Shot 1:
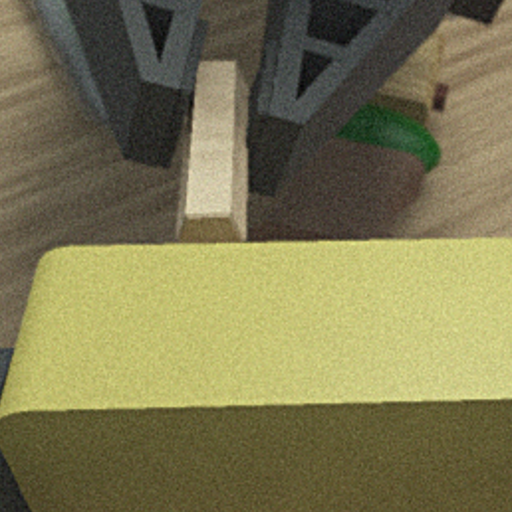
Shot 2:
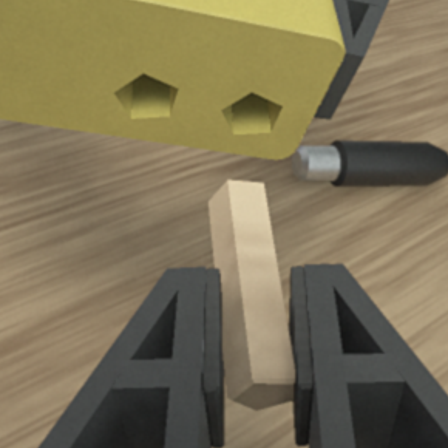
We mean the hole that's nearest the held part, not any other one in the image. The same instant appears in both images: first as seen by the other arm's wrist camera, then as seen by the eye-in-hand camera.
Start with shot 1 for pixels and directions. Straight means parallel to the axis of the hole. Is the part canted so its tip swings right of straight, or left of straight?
Right
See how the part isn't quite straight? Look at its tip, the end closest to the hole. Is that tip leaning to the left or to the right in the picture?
Right
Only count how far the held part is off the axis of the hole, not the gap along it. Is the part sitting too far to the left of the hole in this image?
No
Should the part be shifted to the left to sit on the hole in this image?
Yes
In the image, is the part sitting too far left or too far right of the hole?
Right
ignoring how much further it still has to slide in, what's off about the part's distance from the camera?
it's too close
